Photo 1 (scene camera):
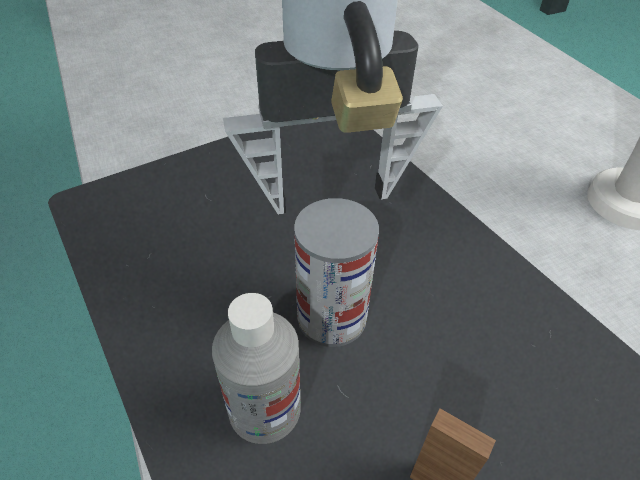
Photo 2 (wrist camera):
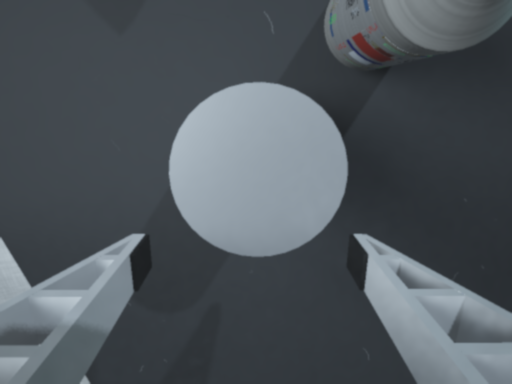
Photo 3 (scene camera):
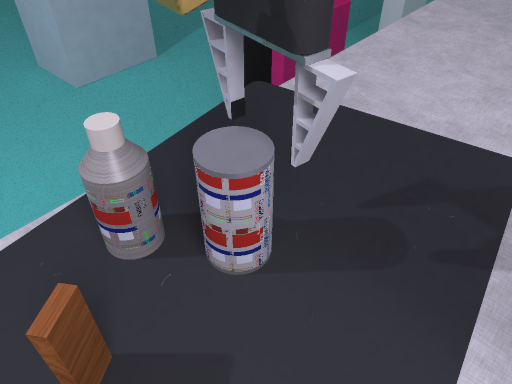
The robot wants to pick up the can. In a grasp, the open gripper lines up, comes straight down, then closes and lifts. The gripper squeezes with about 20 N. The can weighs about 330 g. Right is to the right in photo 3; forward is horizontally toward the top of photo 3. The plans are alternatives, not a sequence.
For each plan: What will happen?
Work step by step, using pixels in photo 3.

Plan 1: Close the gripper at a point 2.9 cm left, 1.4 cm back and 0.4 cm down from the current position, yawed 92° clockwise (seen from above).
Open fingertips: (188, 168) and (269, 135)
Their height above the table: 11.8 cm
Way in: clear.
The fingers overlap it by 0.4 cm from their tips.
Width at the pads: 6.5 cm
Once gripped, the pads press on it head-on.
Weight: about 330 g
Center of mass: (236, 203), 0.3 cm horizontally from the middle of where it's gripped
The pads can hold that.
Answer: It's held firmly, and lifts cleanly.

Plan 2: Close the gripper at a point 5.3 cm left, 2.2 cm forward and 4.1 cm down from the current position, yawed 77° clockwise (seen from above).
Open fingertips: (176, 181) and (236, 143)
Their height above the table: 8.1 cm
Way in: clear.
Between the pads: nothing. They close 0.5 cm to the side of it.
Answer: The fingers miss it, and close on air.

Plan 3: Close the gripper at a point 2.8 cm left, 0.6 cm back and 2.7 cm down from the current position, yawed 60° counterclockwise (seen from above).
Open fingertips: (188, 171) and (277, 164)
Their height above the table: 9.5 cm
Way in: clear.
The fingers overlap it by 2.7 cm from their tips.
Width at the pads: 6.4 cm
Once gripped, the pads press on it about 5° from head-on.
Weight: about 330 g
Center of mass: (236, 203), 1.0 cm horizontally from the middle of where it's gripped
The pads can hold that.
Answer: It's held firmly, and lifts cleanly.

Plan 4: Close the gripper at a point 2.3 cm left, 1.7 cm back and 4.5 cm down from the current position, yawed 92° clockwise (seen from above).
Open fingertips: (199, 209) and (274, 175)
Their height above the table: 7.7 cm
Way in: clear.
The fingers overlap it by 4.5 cm from their tips.
Width at the pads: 6.5 cm
Once gripped, the pads press on it head-on.
Weight: about 330 g
Center of mass: (236, 203), 0.3 cm horizontally from the middle of where it's gripped
The pads can hold that.
Answer: It's held firmly, and lifts cleanly.

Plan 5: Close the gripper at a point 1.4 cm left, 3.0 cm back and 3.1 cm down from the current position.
Open fingertips: (223, 166) and (278, 215)
Their height above the table: 9.0 cm
Way in: a finger hits the can at (214, 139).
Answer: A finger hits the can on the way in.

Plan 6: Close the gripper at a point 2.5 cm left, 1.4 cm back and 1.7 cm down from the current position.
Open fingertips: (211, 143) and (264, 189)
Their height above the table: 10.4 cm
Way in: clear.
The fingers overlap it by 1.8 cm from their tips.
Width at the pads: 6.5 cm
Once gripped, the pads press on it head-on.
Weight: about 330 g
Center of mass: (236, 203), 0.2 cm horizontally from the middle of where it's gripped
The pads can hold that.
Answer: It's held firmly, and lifts cleanly.

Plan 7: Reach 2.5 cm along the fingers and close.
Open fingertips: (240, 141) and (294, 184)
Their height above the table: 9.7 cm
Way in: clear.
The fingers overlap it by 2.5 cm from their tips.
They meet a corner or a slope.
That's too steep for friction to hold.
Answer: It slips out as the fingers close.

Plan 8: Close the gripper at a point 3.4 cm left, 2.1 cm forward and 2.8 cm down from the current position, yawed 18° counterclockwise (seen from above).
Open fingertips: (195, 136) and (263, 164)
Their height above the table: 9.4 cm
Way in: a finger hits the can at (258, 143).
Answer: A finger hits the can on the way in.
